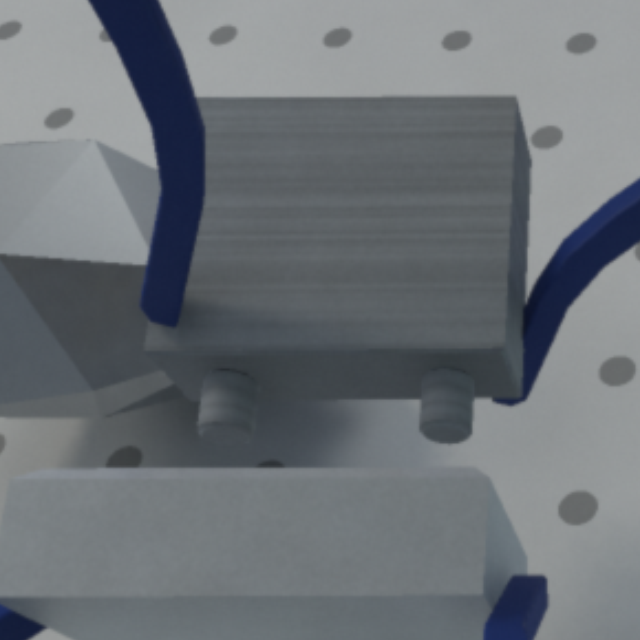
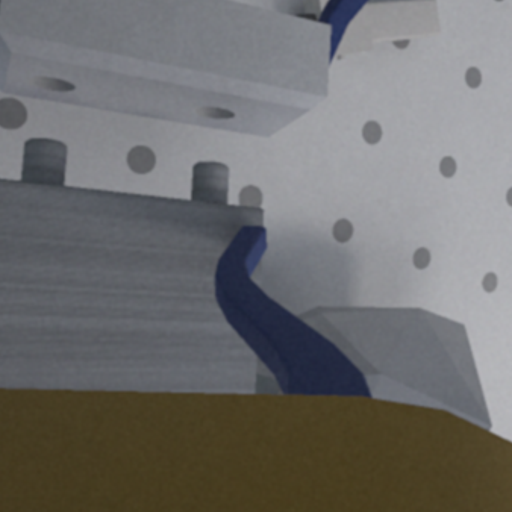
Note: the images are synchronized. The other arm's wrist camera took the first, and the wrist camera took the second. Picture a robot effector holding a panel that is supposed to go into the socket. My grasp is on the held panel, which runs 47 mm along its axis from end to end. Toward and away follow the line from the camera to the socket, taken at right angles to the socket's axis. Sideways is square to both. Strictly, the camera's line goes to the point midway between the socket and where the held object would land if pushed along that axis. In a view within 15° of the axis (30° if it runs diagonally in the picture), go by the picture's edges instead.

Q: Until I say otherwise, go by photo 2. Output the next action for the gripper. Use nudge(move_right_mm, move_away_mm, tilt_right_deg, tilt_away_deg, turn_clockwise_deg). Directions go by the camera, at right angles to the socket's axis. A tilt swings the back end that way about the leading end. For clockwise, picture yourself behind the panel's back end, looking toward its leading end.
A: nudge(-0.1, -0.2, 0, 0, 0)
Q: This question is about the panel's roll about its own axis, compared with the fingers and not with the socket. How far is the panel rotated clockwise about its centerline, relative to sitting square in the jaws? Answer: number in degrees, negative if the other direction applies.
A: 30
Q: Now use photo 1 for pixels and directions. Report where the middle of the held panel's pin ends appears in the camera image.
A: [335, 436]
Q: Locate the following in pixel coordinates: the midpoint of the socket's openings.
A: [327, 508]
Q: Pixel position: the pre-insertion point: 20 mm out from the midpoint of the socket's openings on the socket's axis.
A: [342, 365]
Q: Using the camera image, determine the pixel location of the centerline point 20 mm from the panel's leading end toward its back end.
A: [348, 298]
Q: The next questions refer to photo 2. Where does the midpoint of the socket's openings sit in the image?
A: [137, 99]
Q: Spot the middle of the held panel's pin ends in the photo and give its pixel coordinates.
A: [133, 153]
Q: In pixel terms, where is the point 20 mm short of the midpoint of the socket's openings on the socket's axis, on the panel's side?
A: [128, 209]
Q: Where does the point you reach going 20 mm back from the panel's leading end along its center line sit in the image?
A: [124, 265]
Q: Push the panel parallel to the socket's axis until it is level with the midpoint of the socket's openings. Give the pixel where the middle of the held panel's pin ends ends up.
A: [137, 99]
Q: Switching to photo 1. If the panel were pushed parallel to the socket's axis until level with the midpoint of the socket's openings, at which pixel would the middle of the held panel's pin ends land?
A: [327, 509]
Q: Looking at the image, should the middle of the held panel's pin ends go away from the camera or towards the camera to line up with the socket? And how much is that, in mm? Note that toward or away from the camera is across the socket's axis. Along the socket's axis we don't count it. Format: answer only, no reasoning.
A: 0 mm
